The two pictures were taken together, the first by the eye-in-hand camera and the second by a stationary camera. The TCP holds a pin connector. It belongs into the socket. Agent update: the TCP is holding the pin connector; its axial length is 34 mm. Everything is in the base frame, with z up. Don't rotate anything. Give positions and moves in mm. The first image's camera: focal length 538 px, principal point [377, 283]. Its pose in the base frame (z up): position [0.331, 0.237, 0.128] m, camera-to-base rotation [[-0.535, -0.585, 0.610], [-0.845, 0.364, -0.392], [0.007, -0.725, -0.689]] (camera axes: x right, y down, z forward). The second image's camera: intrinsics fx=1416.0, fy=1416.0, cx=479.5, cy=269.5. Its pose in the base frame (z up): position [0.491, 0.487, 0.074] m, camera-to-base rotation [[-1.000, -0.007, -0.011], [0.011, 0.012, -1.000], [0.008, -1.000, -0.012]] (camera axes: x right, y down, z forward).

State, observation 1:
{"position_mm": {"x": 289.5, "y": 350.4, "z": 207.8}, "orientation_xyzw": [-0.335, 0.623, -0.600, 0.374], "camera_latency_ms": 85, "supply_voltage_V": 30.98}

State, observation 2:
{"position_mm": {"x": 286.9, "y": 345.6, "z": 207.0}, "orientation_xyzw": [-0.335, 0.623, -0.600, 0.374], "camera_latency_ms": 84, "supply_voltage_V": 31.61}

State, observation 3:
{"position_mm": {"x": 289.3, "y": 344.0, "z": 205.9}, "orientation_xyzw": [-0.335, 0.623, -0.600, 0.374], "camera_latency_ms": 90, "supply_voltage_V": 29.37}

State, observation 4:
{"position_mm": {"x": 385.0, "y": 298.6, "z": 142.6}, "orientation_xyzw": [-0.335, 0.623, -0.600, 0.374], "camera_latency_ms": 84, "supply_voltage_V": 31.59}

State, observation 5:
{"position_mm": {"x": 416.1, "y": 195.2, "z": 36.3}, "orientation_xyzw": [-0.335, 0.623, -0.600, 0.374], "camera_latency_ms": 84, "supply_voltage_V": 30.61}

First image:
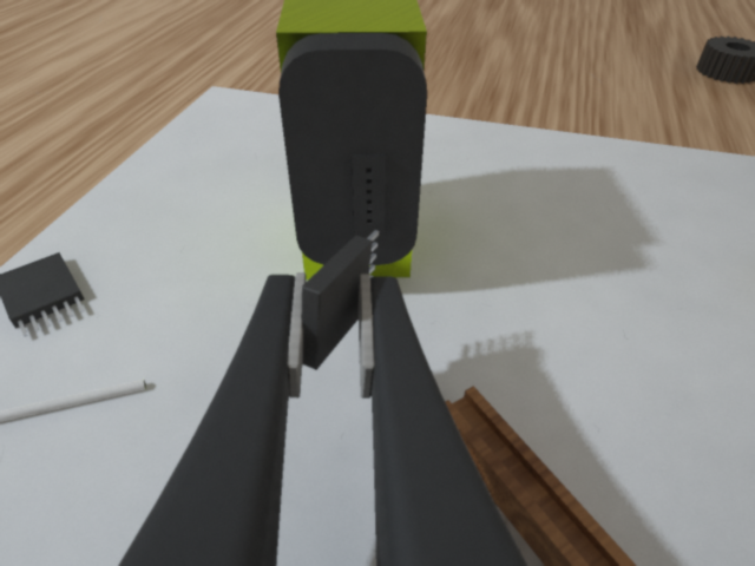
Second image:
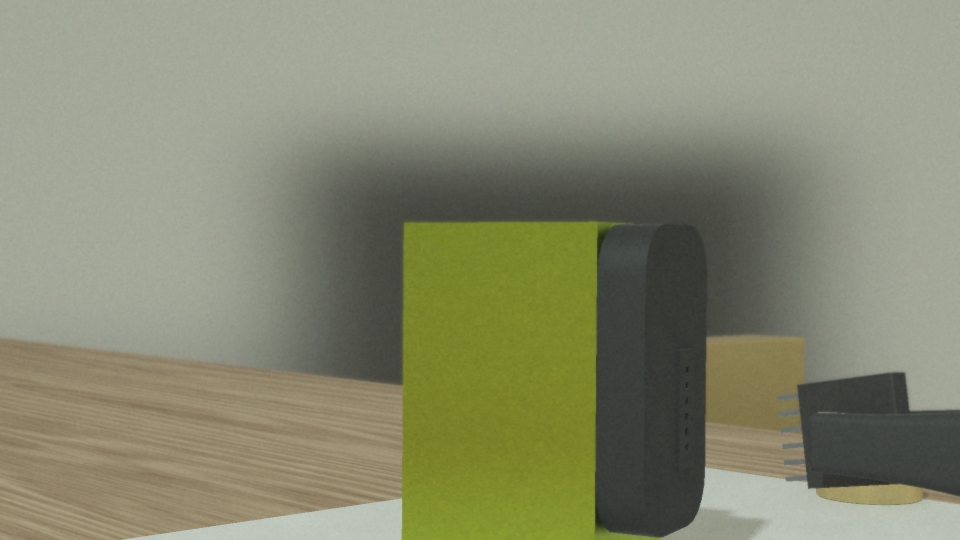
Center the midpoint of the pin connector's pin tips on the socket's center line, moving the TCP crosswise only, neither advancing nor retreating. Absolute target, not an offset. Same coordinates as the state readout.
{"x": 416.3, "y": 195.5, "z": 41.5}
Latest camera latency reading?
84 ms
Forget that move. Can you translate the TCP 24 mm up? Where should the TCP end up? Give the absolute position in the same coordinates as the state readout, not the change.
{"x": 416.1, "y": 195.2, "z": 60.3}
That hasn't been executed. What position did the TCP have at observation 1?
{"x": 289.5, "y": 350.4, "z": 207.8}
